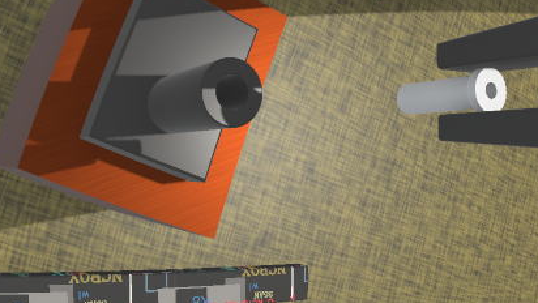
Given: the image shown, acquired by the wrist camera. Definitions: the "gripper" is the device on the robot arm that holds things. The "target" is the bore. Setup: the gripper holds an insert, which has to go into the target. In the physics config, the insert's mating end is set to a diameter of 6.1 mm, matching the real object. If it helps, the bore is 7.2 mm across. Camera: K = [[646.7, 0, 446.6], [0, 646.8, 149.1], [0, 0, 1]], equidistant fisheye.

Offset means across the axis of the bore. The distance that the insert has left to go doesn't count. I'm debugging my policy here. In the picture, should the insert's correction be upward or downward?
Upward

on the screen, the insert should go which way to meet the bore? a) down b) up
b

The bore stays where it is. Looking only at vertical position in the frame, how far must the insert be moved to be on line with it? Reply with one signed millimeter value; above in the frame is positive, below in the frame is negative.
+6.3 mm

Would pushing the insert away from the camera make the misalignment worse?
Yes
